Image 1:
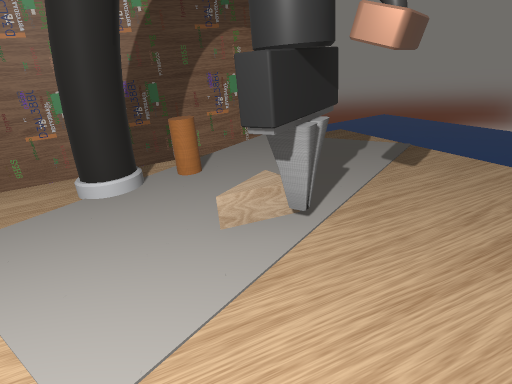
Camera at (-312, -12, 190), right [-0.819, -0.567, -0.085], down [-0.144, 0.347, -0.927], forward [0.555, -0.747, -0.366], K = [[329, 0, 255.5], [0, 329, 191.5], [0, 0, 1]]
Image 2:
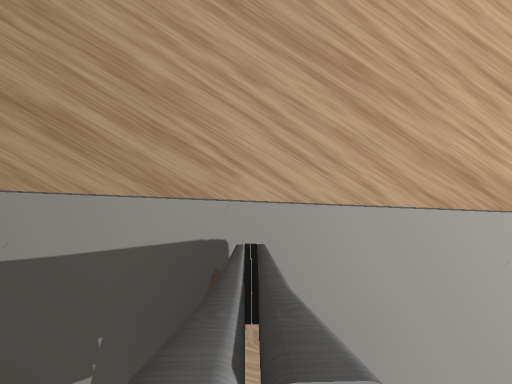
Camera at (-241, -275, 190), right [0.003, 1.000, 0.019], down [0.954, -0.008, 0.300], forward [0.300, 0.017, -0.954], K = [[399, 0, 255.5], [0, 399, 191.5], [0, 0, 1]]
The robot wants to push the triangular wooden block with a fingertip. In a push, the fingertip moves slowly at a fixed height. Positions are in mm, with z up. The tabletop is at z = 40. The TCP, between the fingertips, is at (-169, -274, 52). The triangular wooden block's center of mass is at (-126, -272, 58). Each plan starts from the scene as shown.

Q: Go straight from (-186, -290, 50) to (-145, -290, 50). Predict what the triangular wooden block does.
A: It slides, and turns counterclockwise by about 20° (seen from above).

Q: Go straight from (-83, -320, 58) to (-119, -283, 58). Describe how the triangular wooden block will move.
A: It slides, and turns clockwise by about 25° (seen from above).

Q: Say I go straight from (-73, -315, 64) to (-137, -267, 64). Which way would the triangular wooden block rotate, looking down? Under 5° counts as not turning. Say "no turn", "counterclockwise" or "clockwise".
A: clockwise

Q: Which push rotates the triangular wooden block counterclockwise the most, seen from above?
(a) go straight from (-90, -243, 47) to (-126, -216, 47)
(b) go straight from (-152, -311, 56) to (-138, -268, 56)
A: (a)

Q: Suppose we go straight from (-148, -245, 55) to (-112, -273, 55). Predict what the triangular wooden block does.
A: It slides, and turns clockwise by about 55° (seen from above).
